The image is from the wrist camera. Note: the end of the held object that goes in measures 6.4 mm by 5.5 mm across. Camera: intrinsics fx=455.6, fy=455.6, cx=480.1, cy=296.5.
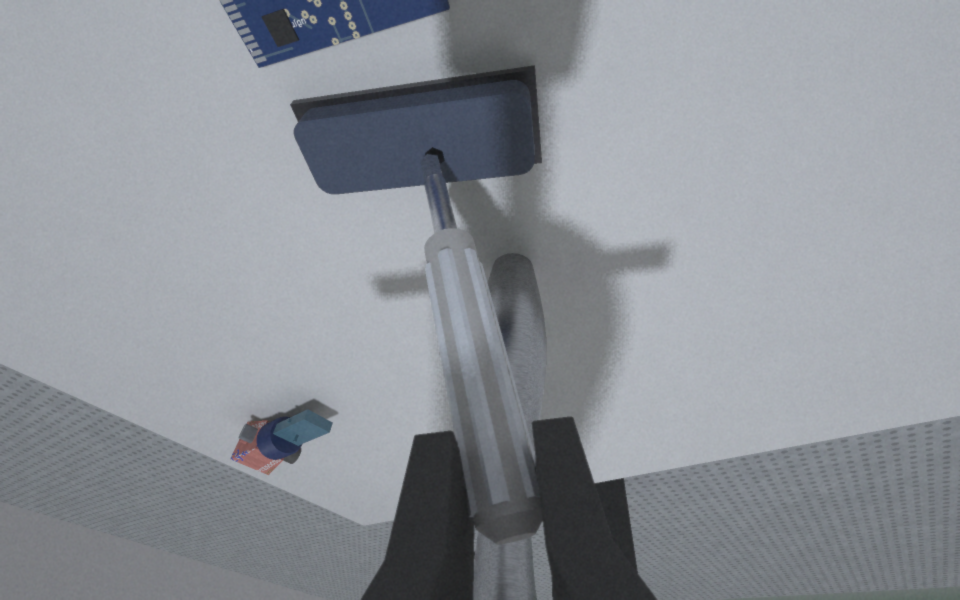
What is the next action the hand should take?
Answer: Swing the held object's rear end 18° to the left and 3° nearer to the camera, pivoting on its tip. Move the held object 1.0 mm to the right and 0.9 mm further from the camera. Then push it straight in.
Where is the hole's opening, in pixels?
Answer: (434, 156)
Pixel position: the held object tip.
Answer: (429, 161)
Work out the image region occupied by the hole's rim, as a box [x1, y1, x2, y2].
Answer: [425, 147, 444, 165]
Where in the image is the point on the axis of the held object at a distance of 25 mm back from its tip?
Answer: (442, 217)
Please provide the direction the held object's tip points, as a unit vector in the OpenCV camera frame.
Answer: [-0.21, -0.79, 0.57]
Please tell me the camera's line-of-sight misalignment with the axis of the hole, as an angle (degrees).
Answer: 30°
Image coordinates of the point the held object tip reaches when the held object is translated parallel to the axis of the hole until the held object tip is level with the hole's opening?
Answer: (432, 153)
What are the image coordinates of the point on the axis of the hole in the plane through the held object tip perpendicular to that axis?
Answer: (432, 165)
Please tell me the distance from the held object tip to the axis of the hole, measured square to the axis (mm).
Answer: 1.4 mm
